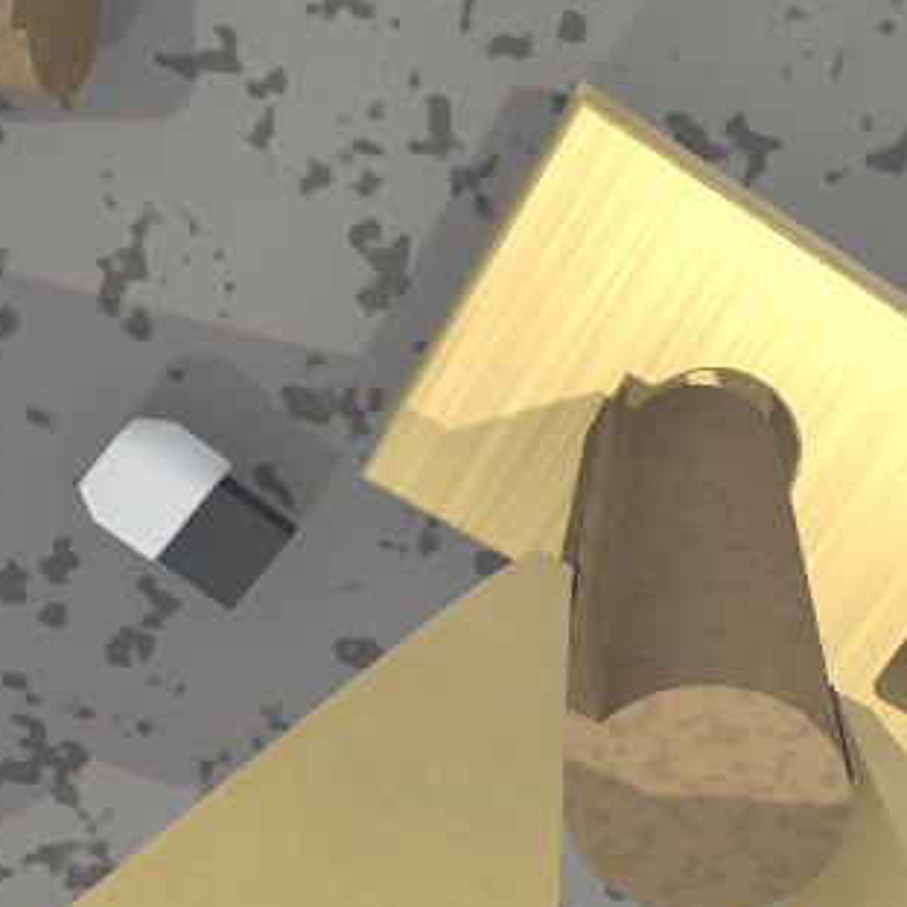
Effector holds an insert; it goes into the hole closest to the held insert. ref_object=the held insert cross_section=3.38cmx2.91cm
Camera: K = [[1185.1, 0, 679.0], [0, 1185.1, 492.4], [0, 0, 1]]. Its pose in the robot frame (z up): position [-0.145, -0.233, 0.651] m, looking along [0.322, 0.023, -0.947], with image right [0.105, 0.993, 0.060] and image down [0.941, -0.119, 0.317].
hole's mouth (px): (712, 455)
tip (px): (696, 465)
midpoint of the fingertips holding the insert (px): (679, 667)
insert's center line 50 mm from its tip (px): (701, 611)
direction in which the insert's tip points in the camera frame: [0.00, -0.41, 0.91]
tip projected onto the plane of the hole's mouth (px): (695, 459)
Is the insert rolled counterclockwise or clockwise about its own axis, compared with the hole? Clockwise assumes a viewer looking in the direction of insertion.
counterclockwise
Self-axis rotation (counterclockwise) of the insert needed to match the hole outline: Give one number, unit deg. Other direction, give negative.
-4
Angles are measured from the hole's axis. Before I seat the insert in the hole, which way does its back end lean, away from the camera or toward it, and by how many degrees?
Away from the camera, by 4 degrees.
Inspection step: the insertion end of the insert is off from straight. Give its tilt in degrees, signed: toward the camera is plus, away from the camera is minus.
4°
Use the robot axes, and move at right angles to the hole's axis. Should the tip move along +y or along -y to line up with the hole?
+y
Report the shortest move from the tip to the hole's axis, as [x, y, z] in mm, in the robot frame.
[-0.3, 3.0, 0.0]
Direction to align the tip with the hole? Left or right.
right
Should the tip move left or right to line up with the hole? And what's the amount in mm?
right, 3 mm
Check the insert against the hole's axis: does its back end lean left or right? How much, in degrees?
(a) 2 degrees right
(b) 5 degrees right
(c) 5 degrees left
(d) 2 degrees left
c
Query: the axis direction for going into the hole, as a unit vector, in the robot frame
[0.00, 0.00, -1.00]
